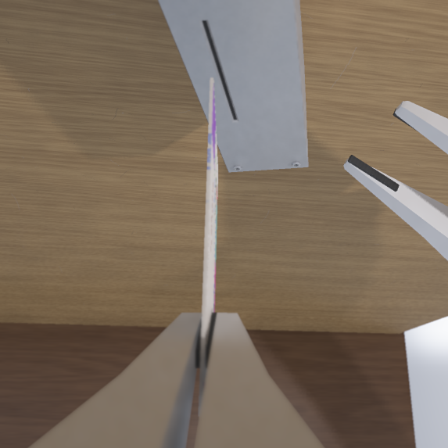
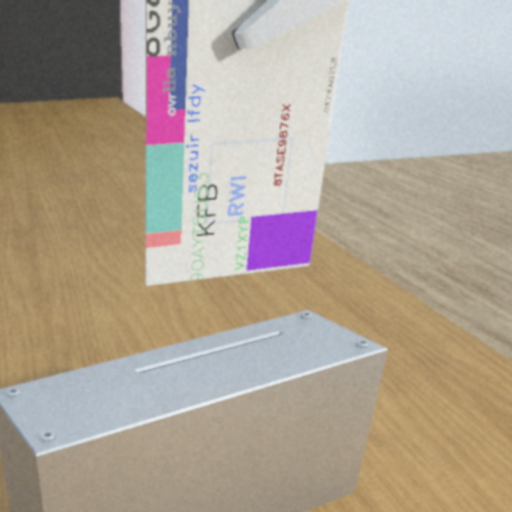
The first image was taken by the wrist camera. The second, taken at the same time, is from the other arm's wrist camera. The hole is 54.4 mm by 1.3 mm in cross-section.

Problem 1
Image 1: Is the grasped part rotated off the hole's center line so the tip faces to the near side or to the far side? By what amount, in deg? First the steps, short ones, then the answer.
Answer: Tip at (214, 131)
50 mm back along its center line: (210, 283)
If it were straight, that would be at (210, 284)
The difference has a component of 0.6 px to the near side
At about 0.86 px/mm, that's 0.6 / 0.86 = 0.7 mm
Its tail end leans asin(0.7 / 50) = 1° that way, so its tip points to the far side
Answer: 1° to the far side
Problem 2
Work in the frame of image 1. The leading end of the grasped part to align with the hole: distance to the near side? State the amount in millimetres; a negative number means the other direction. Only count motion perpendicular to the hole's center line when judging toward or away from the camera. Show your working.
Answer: Image 1: tip at (214, 131), hole at (221, 78)
Image 2: tip at (229, 275), hole at (212, 351)
Let g be the gap along the axis, d the offset away from image 1's camera, and s the offset to the right in image 1
s ≈ -1.9 mm
In image 1 it looks 16.0 mm out along the axis: 0.8 g + 0.59 d = 16.0
In image 2 it looks 3.8 mm across the axis (right is positive): -0.92 d + 0.39 s = 3.8
Solving: g = 23.6 mm, d = -4.9 mm
Answer: -4.9
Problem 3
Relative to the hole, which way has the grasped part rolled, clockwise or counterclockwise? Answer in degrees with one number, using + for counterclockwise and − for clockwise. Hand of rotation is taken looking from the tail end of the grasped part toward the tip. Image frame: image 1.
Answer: -10
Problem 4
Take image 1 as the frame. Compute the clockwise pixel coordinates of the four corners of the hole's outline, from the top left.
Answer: (202, 24), (206, 24), (236, 119), (233, 120)
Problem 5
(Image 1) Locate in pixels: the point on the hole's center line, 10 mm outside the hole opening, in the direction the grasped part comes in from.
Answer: (221, 103)
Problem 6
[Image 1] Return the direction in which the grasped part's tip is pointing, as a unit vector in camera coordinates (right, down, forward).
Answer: [0.00, -0.94, 0.35]
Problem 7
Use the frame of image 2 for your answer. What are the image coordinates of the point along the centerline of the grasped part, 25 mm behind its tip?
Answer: (236, 187)
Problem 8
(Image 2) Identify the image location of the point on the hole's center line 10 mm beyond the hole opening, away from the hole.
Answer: (214, 321)
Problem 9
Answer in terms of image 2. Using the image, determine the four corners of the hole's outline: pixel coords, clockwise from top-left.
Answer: (140, 369), (276, 332), (279, 334), (142, 371)
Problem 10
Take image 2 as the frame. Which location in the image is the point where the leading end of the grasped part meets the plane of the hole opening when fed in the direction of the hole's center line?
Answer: (225, 346)
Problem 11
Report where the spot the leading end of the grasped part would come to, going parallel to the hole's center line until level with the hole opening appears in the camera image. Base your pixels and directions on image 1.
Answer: (216, 69)
